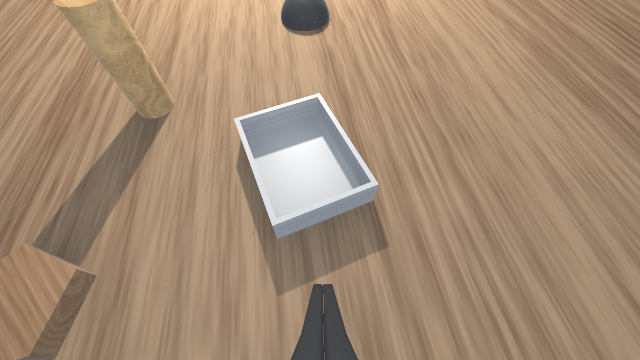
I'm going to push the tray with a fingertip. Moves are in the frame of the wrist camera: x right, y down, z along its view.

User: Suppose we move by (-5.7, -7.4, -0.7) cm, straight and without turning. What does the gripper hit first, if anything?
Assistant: Nothing

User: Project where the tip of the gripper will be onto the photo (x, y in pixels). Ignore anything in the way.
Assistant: (227, 174)
